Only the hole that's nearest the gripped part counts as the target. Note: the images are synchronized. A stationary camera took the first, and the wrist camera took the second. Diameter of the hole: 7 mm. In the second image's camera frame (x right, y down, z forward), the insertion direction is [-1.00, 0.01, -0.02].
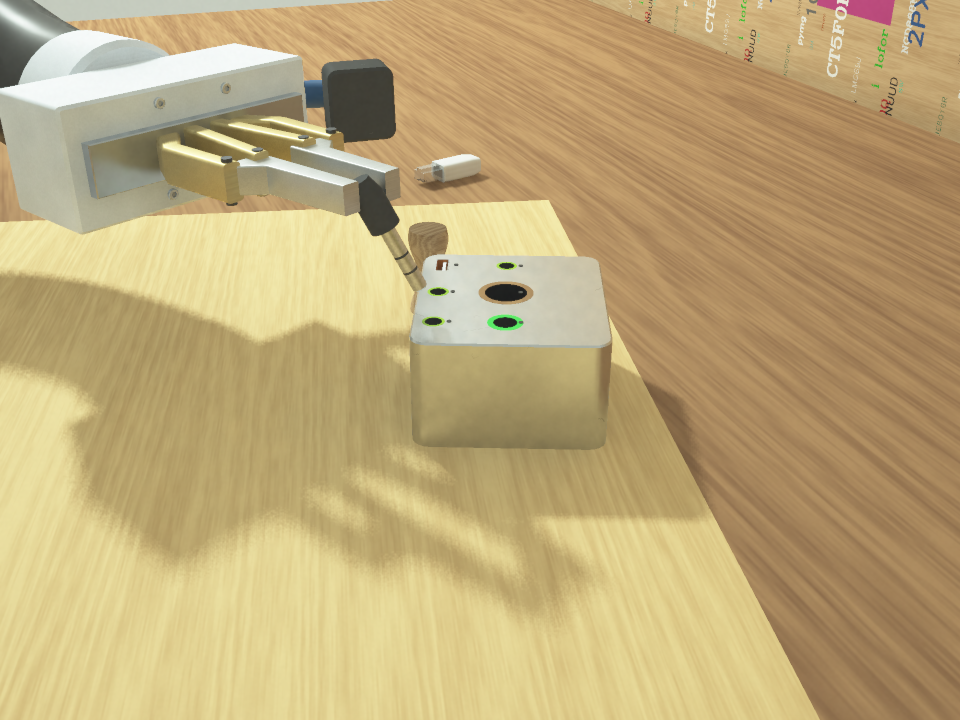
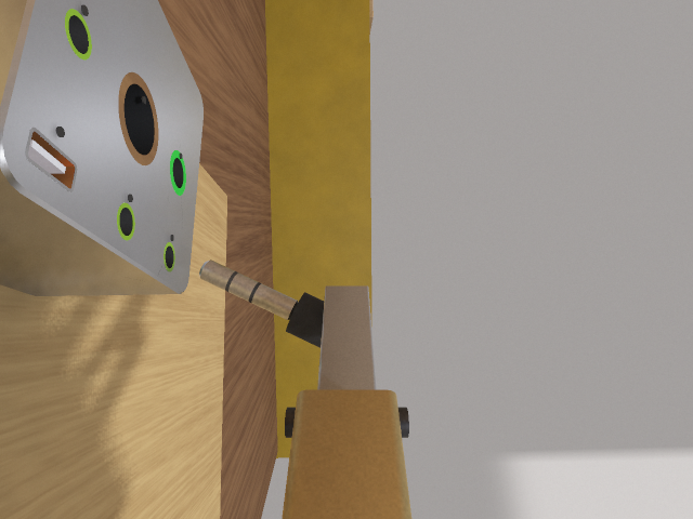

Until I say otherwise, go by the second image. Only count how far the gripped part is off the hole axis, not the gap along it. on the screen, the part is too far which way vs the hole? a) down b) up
a
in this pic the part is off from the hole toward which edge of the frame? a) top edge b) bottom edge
b
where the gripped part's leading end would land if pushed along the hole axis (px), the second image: [161, 268]
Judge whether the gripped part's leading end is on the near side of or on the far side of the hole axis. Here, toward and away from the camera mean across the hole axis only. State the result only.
near side
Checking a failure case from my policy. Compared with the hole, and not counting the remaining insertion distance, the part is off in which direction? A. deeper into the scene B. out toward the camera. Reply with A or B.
B
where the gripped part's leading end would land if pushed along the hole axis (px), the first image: [421, 316]
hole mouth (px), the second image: [169, 257]
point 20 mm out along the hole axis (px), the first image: [432, 275]
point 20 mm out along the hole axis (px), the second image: [235, 256]
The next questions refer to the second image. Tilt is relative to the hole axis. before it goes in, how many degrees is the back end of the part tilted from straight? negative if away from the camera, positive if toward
+3.5°
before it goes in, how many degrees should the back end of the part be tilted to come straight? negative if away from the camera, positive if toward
-3.5°
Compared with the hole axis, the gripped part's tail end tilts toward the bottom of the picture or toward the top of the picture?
down
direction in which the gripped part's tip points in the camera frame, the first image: [0.43, 0.76, 0.48]
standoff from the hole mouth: 12.2 mm
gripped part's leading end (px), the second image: [203, 268]
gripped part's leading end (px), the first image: [420, 288]
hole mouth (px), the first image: [433, 321]
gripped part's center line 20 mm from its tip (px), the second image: [264, 297]
